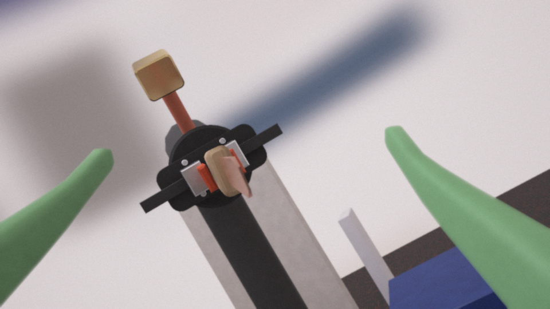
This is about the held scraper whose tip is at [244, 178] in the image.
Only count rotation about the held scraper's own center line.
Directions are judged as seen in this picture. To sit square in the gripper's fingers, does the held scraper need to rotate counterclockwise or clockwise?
Counterclockwise
